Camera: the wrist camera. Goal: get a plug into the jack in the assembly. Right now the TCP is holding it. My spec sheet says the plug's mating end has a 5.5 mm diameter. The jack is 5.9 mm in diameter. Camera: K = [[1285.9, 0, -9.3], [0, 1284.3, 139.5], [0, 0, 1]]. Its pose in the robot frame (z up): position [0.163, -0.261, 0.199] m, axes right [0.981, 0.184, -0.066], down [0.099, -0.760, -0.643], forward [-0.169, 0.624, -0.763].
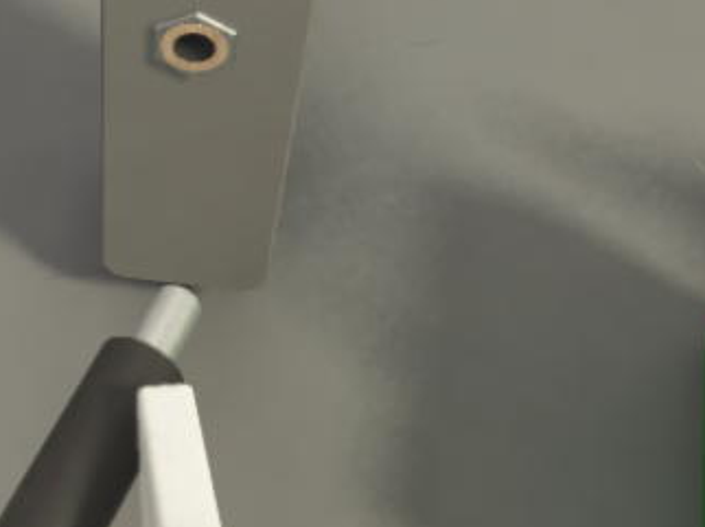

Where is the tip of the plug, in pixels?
(182,297)
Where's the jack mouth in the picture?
(194,47)
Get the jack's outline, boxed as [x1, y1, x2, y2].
[172, 32, 215, 62]
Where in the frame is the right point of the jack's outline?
(215,49)
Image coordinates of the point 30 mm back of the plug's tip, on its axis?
(63,505)
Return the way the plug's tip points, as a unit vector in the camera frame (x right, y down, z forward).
[0.49, -0.65, 0.58]
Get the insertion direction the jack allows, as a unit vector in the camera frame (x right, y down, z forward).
[0.18, -0.76, 0.62]
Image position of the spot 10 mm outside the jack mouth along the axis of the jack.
(187,101)
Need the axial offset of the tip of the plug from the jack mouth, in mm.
40.5 mm
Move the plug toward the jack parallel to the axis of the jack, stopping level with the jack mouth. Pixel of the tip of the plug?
(209,48)
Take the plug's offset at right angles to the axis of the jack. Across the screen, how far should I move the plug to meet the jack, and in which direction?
2.1 mm to the left
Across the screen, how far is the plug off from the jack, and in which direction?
2.1 mm to the right
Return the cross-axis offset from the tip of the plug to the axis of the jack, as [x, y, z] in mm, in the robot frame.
[-2.1, 0.0, 0.0]
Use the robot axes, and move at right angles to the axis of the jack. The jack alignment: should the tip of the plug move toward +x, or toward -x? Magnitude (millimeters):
-x, 2.1 mm
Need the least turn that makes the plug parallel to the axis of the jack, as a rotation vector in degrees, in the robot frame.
[3, 0, 19]
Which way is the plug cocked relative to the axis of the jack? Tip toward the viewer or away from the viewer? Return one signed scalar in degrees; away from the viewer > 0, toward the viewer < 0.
3.2
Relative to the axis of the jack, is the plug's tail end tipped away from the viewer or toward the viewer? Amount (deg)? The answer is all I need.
toward, 3.2 degrees
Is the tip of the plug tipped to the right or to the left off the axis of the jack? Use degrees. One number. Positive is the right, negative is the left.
18.9
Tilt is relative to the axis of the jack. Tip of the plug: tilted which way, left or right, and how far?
18.9° to the right
